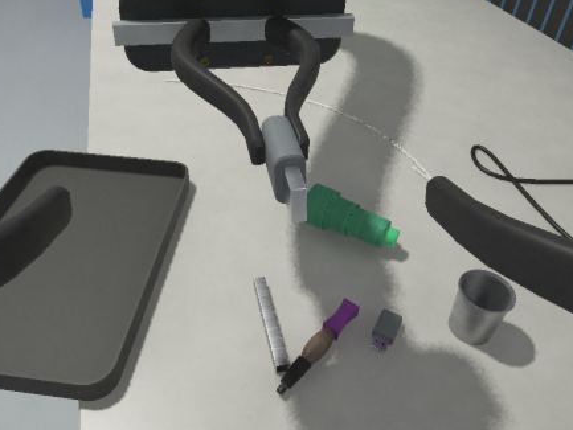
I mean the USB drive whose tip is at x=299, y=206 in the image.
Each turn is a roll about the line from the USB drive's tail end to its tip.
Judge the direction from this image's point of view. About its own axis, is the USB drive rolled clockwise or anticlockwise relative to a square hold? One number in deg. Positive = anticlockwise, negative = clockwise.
+4.3
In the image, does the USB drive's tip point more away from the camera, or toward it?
toward
